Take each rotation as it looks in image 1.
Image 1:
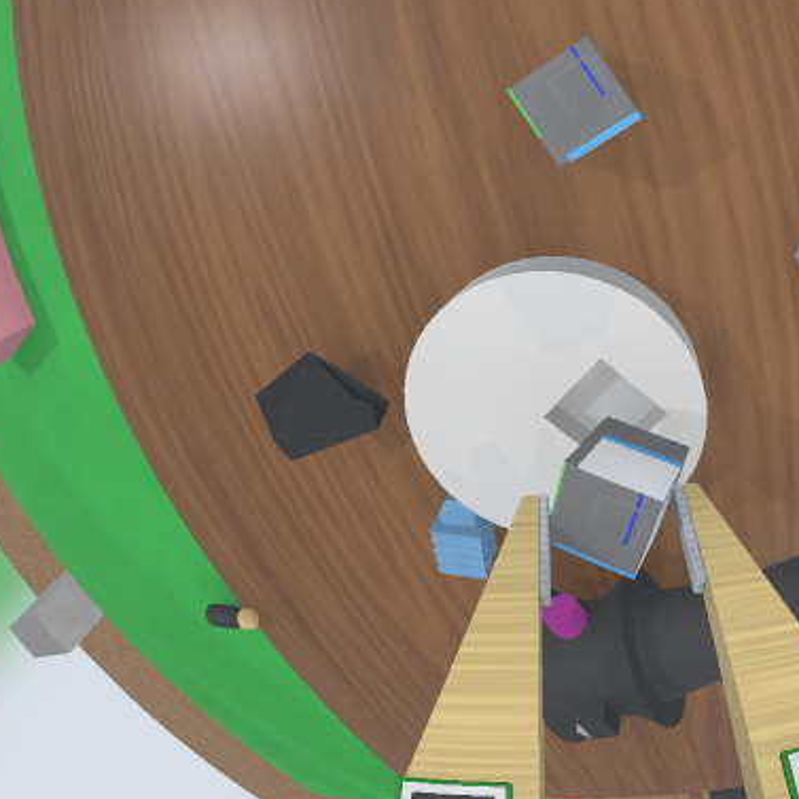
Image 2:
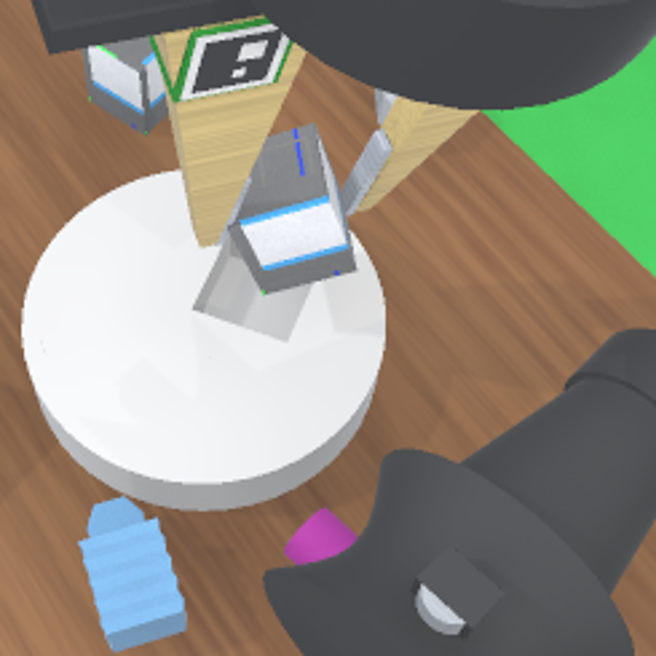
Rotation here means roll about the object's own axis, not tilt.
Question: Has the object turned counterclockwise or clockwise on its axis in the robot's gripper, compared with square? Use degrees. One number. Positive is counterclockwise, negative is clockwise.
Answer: -16.8
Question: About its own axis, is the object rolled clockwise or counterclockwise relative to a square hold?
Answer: clockwise
